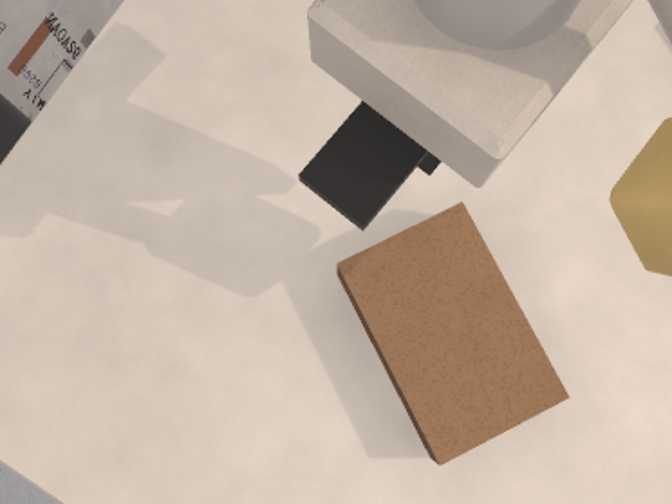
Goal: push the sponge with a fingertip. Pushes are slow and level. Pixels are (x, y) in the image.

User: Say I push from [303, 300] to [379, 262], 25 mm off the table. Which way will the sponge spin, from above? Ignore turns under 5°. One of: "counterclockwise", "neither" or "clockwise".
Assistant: clockwise
